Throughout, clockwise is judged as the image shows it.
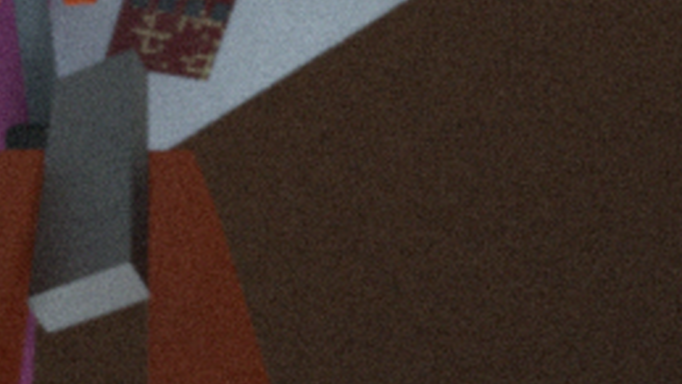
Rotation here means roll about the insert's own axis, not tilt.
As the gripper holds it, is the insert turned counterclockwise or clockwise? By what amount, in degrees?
25 degrees counterclockwise

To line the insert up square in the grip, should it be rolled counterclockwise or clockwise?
clockwise
